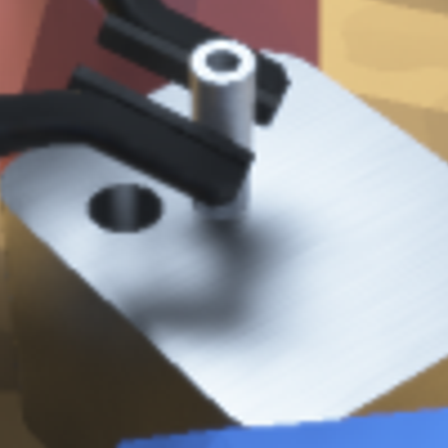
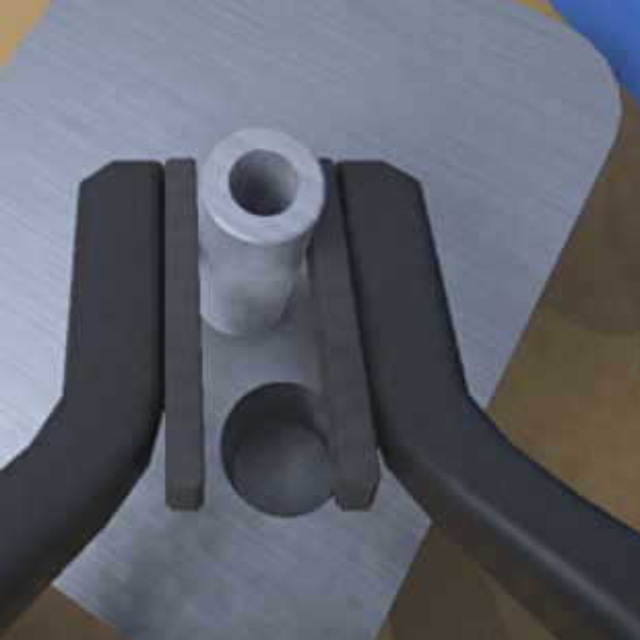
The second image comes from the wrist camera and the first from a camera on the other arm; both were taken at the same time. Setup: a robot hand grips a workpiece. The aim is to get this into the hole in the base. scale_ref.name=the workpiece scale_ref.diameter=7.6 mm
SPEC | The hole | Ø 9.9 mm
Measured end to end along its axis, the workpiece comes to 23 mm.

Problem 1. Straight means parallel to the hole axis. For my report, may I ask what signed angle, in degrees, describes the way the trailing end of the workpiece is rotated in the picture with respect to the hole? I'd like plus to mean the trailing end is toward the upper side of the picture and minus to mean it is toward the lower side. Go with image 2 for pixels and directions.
+3°

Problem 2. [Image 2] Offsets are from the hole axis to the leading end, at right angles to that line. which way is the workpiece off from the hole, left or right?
left

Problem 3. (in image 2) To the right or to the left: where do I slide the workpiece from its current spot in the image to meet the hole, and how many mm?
To the right, 2.9 mm

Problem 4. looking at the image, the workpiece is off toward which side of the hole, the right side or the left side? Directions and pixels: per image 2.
the left side

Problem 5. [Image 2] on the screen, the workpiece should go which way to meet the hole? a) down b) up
a

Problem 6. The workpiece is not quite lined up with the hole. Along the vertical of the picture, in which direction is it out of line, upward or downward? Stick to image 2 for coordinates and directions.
Upward

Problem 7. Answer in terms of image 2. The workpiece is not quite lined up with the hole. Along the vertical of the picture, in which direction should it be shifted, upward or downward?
Downward

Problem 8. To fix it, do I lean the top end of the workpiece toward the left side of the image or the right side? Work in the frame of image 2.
Left side
